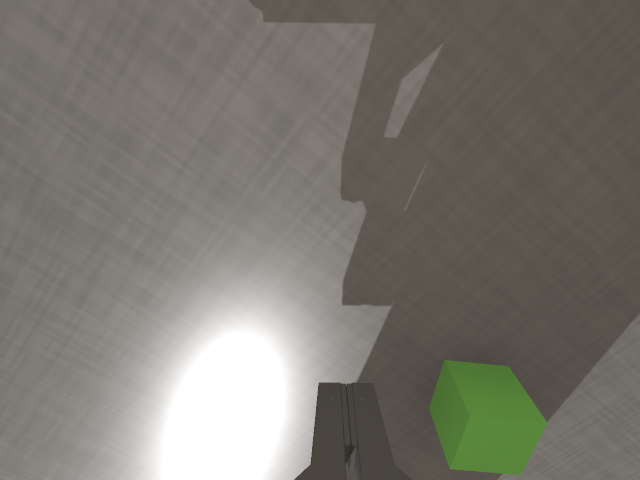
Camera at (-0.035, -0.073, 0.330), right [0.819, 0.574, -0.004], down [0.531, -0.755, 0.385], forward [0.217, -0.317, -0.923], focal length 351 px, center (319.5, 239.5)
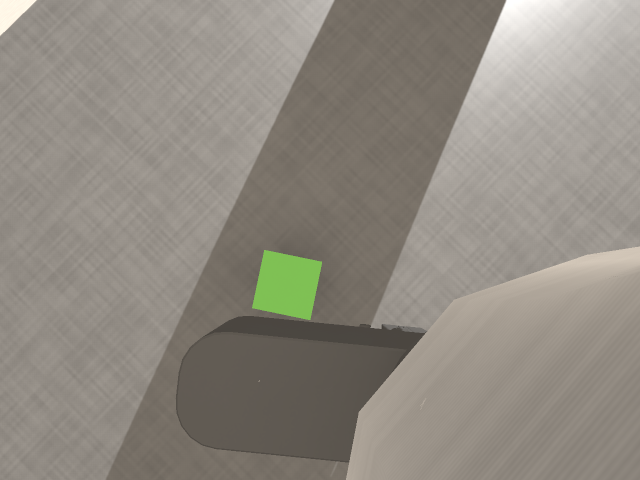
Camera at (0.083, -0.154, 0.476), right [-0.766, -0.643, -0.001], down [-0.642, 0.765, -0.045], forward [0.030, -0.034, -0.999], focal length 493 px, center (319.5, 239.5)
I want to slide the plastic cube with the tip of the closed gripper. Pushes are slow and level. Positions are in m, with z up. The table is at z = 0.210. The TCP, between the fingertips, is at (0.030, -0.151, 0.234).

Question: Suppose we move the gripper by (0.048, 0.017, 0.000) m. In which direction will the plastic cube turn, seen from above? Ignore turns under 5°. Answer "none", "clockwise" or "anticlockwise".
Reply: clockwise
